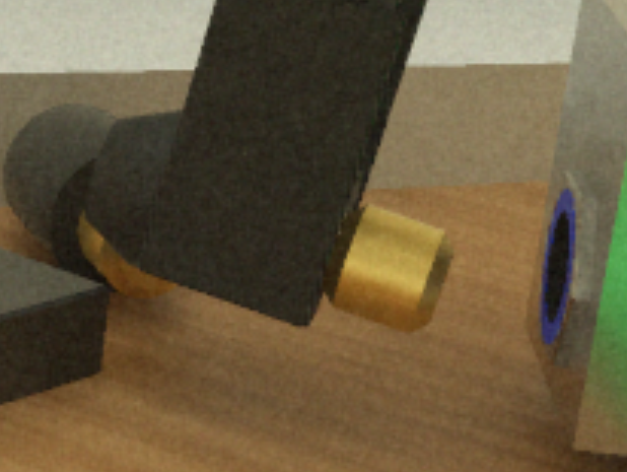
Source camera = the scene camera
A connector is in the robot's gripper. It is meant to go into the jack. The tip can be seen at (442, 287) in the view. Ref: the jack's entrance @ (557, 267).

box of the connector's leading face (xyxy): [429, 251, 455, 323]
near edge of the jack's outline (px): (567, 267)
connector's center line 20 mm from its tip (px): (289, 234)
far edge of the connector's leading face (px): (442, 288)
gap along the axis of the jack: 1.31 cm
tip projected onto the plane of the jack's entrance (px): (547, 299)
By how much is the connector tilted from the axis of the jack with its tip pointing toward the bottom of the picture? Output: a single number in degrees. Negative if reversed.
+13
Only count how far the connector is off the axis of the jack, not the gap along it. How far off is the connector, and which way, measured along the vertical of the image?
4.1 mm toward the bottom
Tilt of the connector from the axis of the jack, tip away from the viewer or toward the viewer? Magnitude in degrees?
toward, 9°
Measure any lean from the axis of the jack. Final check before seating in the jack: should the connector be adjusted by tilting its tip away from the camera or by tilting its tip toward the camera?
It should be adjusted by tilting its tip 9° away from the camera.
